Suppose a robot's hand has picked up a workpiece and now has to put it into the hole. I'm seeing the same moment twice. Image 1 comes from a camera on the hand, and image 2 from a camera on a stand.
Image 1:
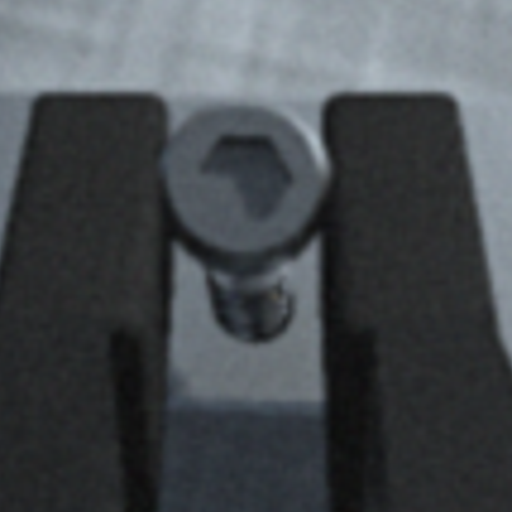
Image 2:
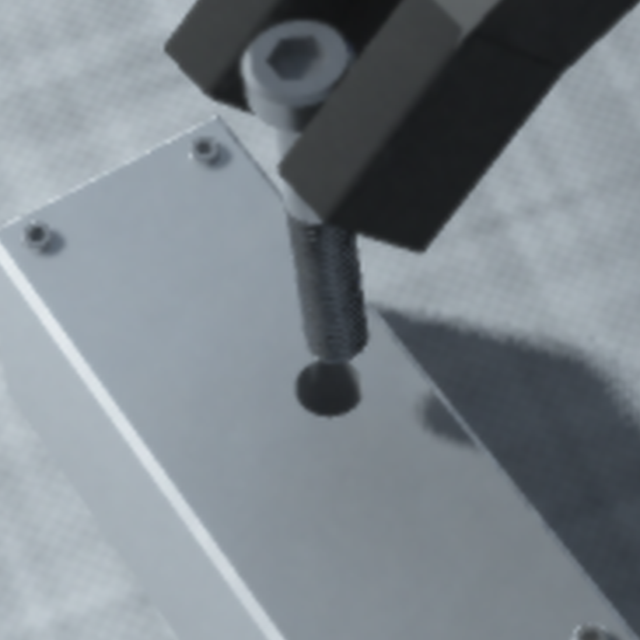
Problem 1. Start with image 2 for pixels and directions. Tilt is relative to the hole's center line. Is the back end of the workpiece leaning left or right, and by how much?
Left, 4°
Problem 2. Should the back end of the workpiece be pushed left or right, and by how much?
Right, 4°
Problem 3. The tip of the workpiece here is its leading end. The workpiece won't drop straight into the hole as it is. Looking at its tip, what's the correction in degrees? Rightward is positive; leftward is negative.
-4°
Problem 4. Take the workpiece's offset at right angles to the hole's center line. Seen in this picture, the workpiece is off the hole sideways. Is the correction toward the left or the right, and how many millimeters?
Toward the left, 1.1 mm
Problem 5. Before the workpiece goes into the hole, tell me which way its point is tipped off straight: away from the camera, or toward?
Toward
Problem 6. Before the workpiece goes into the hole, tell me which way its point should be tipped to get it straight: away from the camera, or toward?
Away
